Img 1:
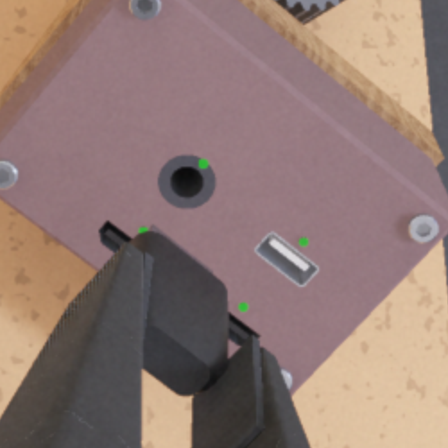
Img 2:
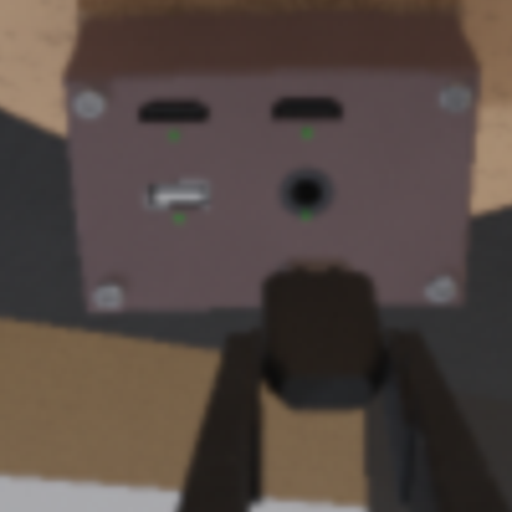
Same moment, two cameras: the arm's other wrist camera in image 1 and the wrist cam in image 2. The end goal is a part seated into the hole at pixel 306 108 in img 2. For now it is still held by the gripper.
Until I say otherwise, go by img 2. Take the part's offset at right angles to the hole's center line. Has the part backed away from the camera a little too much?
Yes
